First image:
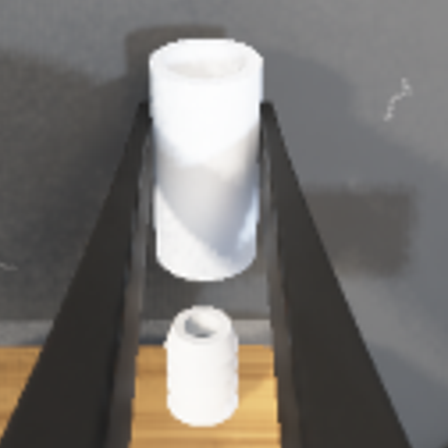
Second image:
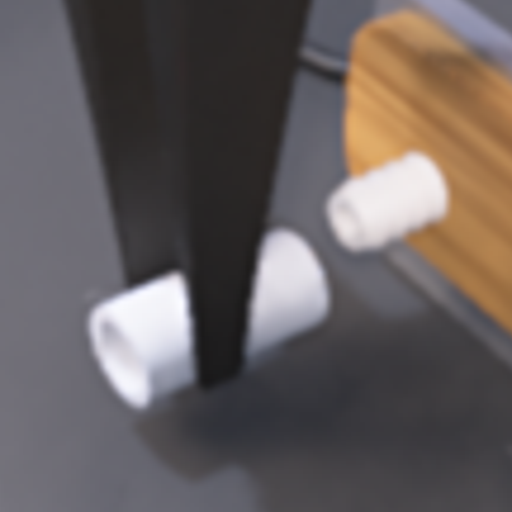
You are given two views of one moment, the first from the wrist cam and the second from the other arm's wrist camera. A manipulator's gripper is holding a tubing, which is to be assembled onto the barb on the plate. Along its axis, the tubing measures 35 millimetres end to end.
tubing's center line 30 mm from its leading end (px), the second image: (147, 344)
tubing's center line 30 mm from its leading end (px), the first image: (205, 91)
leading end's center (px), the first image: (206, 250)
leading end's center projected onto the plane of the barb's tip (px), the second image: (341, 257)
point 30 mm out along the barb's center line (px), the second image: (196, 287)
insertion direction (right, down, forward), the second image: [0.80, -0.43, 0.42]

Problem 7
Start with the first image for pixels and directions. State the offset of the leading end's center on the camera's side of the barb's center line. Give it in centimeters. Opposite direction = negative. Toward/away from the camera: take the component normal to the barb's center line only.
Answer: -0.83

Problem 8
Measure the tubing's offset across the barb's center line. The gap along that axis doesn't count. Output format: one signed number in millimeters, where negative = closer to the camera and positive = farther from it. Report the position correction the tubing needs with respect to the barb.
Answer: -8.3
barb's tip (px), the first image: (202, 325)
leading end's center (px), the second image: (298, 277)
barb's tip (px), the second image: (346, 221)
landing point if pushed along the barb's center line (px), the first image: (206, 293)
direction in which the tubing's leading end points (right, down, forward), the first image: [0.00, 0.87, 0.49]
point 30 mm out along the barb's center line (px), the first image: (201, 171)

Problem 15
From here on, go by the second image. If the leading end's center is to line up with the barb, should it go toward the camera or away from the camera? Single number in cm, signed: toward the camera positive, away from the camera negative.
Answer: 0.65

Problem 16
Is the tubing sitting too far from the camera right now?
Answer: Yes
